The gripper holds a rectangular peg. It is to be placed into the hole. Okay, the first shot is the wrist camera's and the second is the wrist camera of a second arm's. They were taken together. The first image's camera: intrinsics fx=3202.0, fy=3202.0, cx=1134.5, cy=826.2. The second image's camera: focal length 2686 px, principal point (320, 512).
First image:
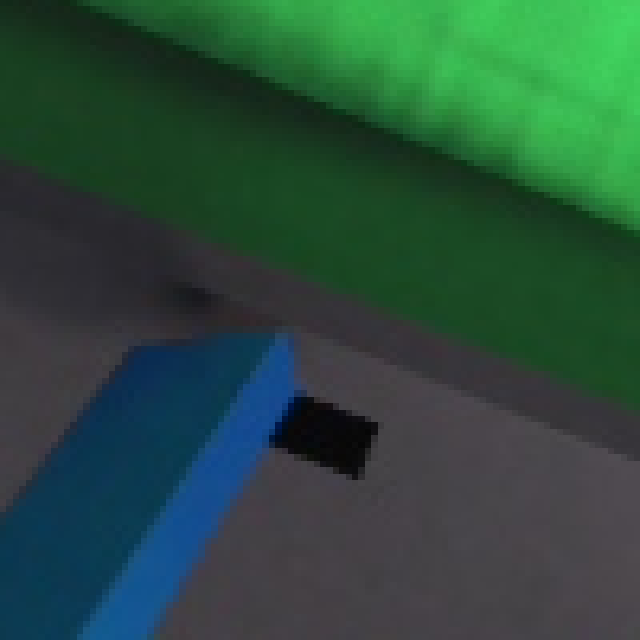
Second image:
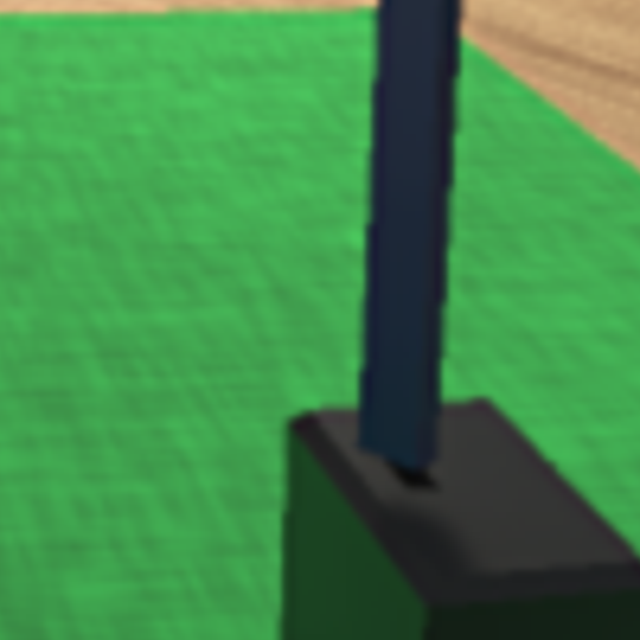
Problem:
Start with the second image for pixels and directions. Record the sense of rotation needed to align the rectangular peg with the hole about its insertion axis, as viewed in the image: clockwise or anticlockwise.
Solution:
clockwise
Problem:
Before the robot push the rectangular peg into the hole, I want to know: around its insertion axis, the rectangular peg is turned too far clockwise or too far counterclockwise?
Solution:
Too far counterclockwise
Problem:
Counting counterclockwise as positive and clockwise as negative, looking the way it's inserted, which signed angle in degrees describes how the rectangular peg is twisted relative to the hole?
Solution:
31°
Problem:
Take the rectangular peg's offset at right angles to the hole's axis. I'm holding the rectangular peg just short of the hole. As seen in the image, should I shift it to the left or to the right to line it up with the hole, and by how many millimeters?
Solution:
To the right, 1.7 mm
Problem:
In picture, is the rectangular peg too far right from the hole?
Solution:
No
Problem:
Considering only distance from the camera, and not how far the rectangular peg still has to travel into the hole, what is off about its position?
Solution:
It is too close to the camera
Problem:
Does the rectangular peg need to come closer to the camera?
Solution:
No.
